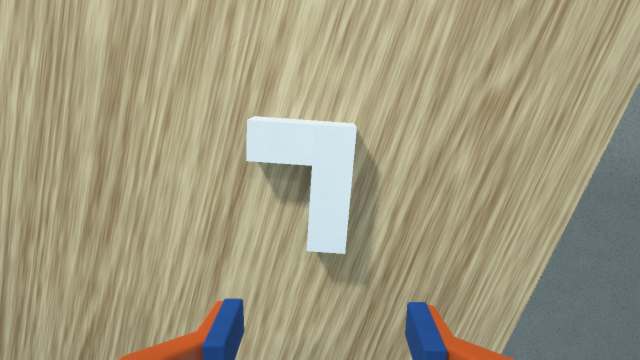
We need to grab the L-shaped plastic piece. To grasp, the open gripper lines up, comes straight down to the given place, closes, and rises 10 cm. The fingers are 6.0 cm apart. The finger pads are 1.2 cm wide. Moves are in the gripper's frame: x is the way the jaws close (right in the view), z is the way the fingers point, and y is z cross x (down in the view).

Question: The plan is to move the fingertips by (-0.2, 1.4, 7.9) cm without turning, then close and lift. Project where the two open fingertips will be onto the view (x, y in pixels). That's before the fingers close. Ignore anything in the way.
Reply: (270, 254) and (373, 256)

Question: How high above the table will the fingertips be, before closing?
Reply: 2.8 cm

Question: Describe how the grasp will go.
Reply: The fingers miss it, and close on air.
